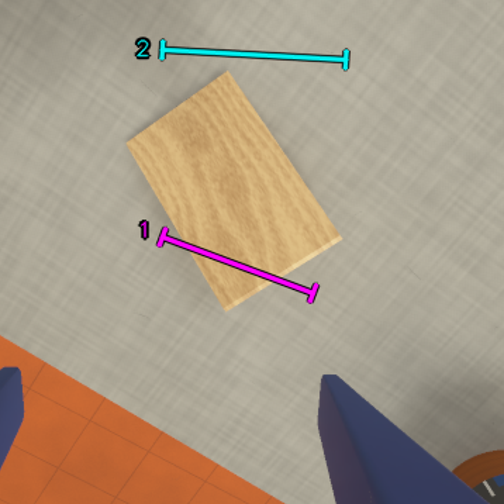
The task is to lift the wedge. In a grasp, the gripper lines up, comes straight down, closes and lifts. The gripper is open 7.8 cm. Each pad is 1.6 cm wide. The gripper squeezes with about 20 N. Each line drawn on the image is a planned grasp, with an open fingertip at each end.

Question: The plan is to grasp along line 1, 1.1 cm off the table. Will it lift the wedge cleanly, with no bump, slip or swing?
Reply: No.
